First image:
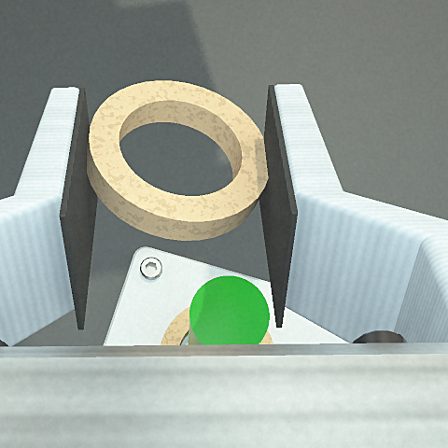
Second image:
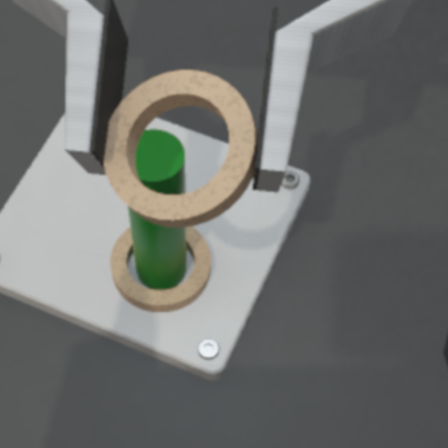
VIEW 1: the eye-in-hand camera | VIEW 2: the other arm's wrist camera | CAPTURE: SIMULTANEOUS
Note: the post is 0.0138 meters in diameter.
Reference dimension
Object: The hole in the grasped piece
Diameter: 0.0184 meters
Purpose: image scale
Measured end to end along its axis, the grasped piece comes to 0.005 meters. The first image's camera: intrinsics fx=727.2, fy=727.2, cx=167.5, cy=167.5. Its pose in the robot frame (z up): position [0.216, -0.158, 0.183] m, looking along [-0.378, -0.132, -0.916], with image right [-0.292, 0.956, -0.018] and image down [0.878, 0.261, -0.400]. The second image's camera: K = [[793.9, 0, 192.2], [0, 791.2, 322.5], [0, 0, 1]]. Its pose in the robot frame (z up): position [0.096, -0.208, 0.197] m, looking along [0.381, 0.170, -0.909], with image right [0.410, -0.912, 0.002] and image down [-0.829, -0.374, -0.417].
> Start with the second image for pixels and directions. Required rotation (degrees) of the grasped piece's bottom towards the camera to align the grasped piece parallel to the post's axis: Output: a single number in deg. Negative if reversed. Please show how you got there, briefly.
Bottom at (184, 154)
10 mm back along its center line: (168, 132)
If it were straight, that would be at (184, 117)
The difference has a component of 11.3 px closer to the camera
At about 4.86 px/mm, that's 11.3 / 4.86 = 2.3 mm
Its upper end leans asin(2.3 / 10) = 13° that way, so its bottom points farther from the camera
So: 13
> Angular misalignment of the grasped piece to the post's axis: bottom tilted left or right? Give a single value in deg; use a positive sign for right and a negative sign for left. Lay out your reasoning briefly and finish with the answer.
Bottom at (184, 154)
10 mm back along its center line: (168, 132)
If it were straight, that would be at (184, 117)
The difference has a component of 16.0 px left
At about 6.05 px/mm, that's 16.0 / 6.05 = 2.6 mm
Its upper end leans asin(2.6 / 10) = 15° that way, so its bottom points right
So: 15
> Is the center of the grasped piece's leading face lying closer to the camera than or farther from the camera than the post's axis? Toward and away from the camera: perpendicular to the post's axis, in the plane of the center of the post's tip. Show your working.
The second image: bottom at (184, 154), post at (153, 154)
The first image: bottom at (174, 167), post at (229, 314)
Let g be the gap along the axis, d the offset away from the second image's camera, and s the offset to the right in the second image
s ≈ 6.1 mm
In the second image it looks -0.3 mm out along the axis: 0.6 g + 0.8 d - 0.02 s = -0.3
In the first image it looks 18.7 mm out along the axis: 0.22 g - 0.87 d - 0.45 s = 18.7
Solving: g = 24.4 mm, d = -18.5 mm
So: closer
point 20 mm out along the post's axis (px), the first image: (237, 285)
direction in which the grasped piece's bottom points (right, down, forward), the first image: [-0.20, 0.63, 0.75]
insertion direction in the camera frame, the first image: [0.02, 0.40, 0.92]
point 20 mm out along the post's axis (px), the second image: (148, 91)
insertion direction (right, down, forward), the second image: [0.00, 0.42, 0.91]
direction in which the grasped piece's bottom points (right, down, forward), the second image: [0.25, 0.17, 0.95]
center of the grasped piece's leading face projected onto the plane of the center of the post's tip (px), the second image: (185, 227)
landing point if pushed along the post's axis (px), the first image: (175, 220)
